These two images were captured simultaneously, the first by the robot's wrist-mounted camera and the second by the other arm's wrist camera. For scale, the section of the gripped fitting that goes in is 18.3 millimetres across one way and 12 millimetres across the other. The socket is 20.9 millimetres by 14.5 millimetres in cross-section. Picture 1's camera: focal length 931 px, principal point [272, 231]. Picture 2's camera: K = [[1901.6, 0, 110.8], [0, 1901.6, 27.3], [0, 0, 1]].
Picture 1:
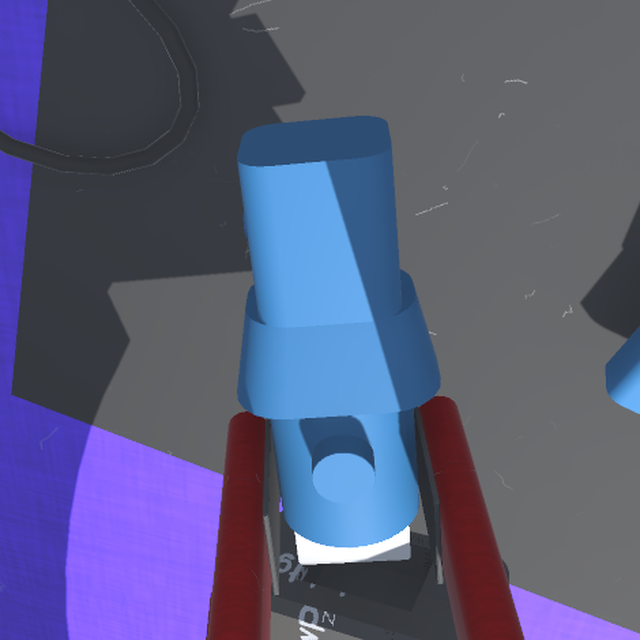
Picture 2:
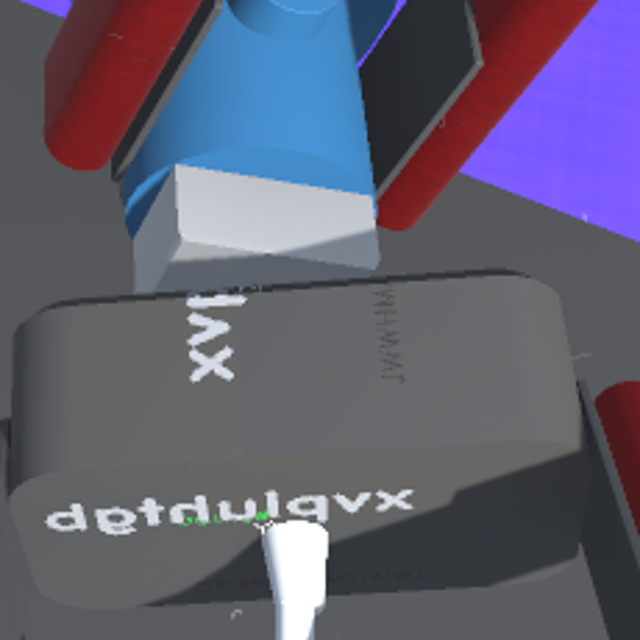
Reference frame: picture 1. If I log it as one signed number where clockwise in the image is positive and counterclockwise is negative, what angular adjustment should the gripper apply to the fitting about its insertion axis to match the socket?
23°
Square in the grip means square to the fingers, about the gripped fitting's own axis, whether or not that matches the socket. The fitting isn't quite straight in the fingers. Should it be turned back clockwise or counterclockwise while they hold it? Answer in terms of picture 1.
It should be turned back counterclockwise, 2 degrees.
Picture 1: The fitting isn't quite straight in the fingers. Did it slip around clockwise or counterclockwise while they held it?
It slipped around clockwise, 2 degrees.
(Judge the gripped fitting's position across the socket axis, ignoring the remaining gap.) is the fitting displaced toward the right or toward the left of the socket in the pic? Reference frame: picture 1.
toward the left
